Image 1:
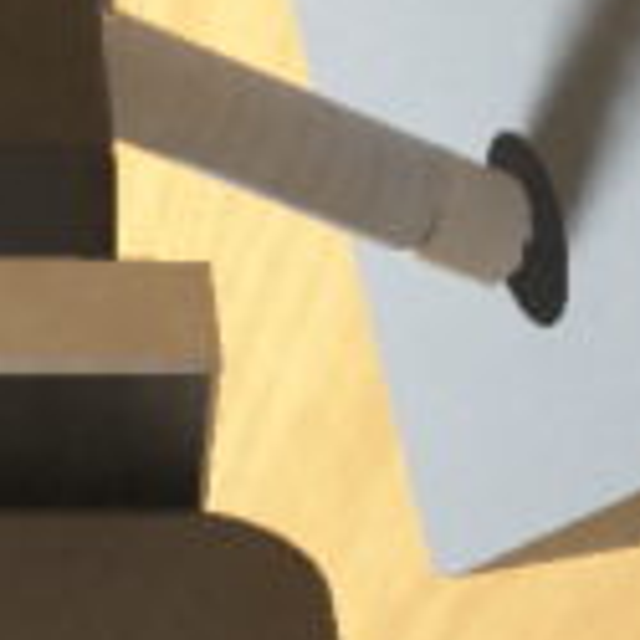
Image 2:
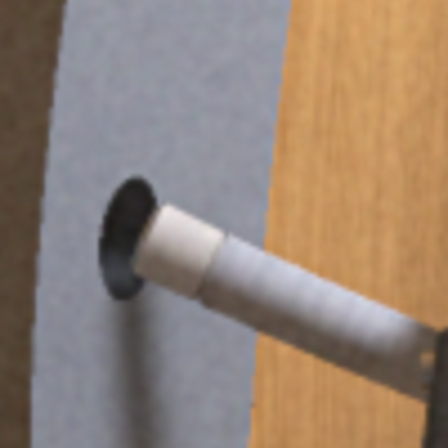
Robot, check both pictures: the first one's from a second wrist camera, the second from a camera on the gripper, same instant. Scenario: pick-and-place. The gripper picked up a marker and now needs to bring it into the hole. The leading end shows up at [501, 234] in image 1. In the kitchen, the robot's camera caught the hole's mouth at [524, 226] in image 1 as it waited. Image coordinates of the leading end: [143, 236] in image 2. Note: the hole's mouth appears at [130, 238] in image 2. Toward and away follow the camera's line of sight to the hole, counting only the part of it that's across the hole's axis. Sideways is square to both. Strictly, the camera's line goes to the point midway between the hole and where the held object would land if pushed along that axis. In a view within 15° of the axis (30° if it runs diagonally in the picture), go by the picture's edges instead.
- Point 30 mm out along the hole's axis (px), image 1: [241, 263]
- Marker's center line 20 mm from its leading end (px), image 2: [265, 293]
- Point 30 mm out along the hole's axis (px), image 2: [318, 267]
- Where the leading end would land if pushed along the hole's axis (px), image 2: [130, 233]
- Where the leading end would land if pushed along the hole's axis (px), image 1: [522, 231]
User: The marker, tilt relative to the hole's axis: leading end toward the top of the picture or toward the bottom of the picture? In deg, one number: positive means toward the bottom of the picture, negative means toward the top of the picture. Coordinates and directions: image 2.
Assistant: -17
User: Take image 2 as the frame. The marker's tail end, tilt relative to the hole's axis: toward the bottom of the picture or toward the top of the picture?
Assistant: Down
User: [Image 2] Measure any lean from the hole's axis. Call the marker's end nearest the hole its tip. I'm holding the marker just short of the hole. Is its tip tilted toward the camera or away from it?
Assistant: Toward the camera.
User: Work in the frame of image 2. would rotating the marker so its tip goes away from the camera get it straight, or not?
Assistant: yes
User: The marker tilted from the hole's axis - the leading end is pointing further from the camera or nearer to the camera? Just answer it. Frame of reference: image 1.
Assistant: Further
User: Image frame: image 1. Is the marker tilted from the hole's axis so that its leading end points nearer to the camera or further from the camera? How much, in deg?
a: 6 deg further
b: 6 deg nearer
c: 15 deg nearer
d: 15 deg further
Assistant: d
